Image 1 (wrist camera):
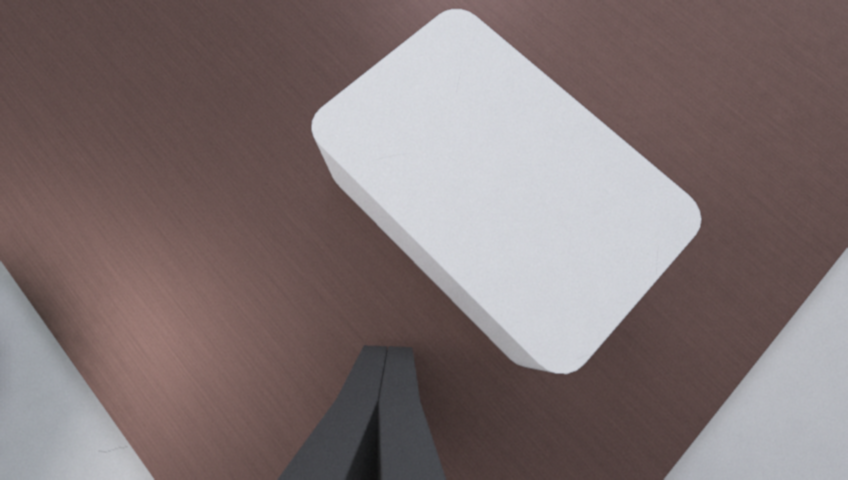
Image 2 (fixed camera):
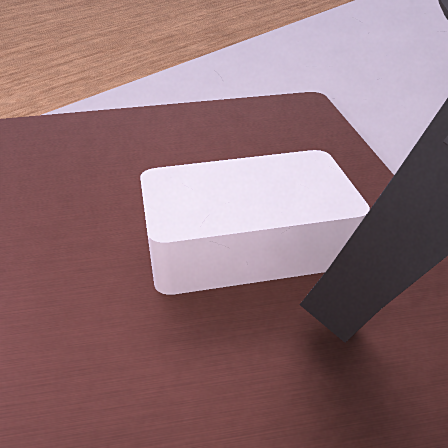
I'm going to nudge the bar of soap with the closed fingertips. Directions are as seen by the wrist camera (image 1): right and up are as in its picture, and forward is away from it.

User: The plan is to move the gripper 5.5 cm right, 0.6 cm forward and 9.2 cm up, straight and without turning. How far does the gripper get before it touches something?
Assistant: About 1.9 cm

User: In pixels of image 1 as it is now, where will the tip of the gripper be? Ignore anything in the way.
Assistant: (578, 55)
